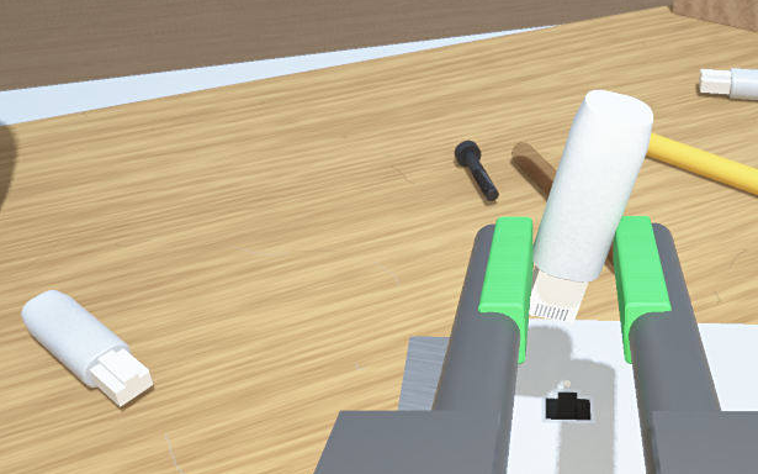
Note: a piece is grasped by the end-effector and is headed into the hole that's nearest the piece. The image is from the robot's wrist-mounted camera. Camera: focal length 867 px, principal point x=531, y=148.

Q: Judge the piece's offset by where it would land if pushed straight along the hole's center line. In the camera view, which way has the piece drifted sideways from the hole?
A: To the left

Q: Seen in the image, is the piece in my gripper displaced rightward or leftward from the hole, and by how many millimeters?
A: Leftward, 6.4 mm

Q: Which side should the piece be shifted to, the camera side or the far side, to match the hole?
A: The far side, 4.1 mm.

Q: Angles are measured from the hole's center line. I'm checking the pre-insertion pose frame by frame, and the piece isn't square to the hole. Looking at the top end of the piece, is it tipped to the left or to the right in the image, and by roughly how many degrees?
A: To the right, about 12.3°

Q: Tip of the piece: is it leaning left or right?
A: Left.

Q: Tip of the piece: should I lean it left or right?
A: Right.

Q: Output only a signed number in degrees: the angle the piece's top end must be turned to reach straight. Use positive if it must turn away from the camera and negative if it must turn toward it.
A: -2.8

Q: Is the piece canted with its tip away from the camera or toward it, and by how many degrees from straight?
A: Tip toward the camera, 2.8°
